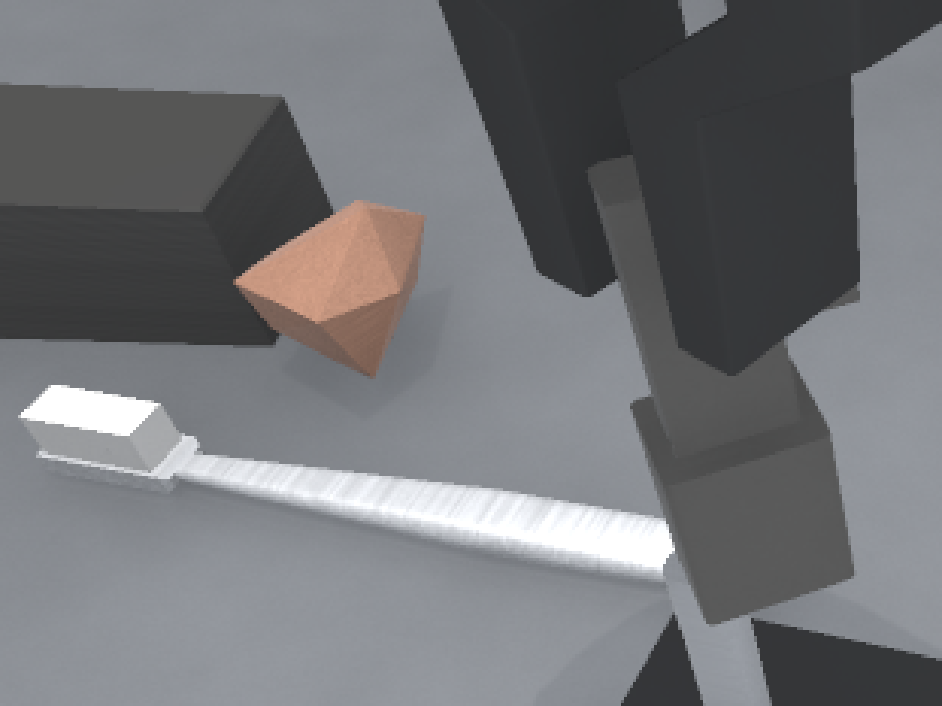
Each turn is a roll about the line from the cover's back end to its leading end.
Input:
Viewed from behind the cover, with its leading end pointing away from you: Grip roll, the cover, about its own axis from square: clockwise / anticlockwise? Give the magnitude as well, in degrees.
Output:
29° clockwise
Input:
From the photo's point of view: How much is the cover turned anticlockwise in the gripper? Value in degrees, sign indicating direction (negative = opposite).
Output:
-29
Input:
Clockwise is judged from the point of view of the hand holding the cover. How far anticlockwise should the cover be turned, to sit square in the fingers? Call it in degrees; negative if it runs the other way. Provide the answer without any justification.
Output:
29
